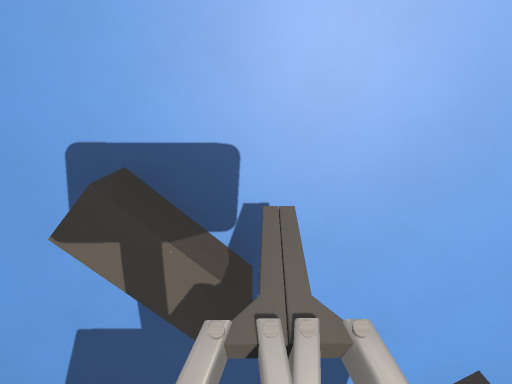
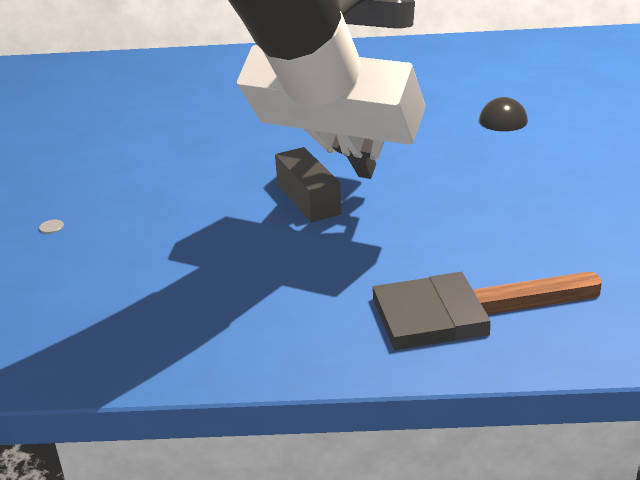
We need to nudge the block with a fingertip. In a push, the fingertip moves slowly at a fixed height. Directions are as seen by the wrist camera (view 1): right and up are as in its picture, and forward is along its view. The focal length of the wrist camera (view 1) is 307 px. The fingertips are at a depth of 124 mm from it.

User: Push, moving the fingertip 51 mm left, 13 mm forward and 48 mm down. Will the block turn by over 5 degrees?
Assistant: Yes.

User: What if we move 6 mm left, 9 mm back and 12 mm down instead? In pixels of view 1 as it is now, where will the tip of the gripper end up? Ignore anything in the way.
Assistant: [263, 253]
